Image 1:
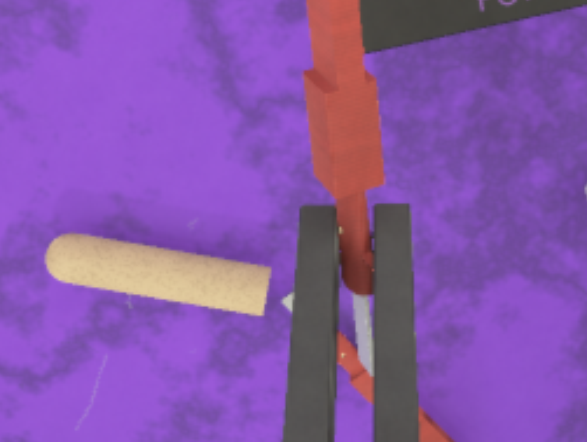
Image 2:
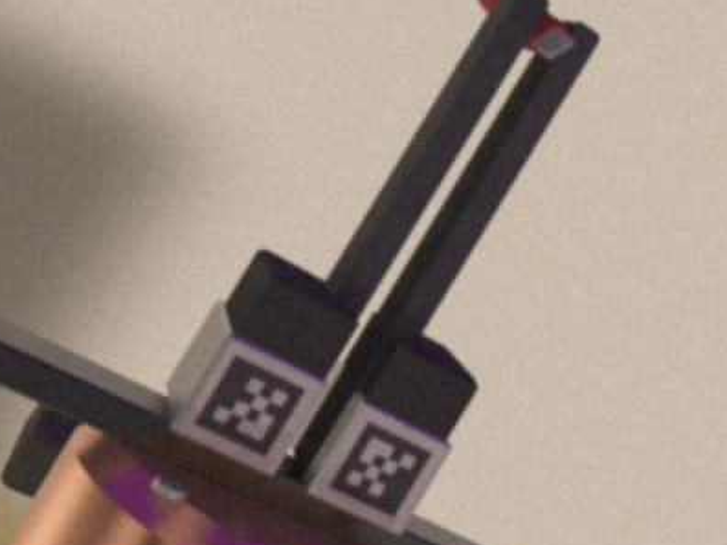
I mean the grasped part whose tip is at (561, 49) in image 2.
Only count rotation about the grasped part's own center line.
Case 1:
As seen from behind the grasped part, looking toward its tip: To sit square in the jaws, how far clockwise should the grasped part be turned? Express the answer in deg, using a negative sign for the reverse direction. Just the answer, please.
25
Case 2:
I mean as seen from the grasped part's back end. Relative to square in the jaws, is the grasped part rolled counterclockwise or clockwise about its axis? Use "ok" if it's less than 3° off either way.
Counterclockwise
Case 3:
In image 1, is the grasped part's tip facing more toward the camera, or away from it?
Away
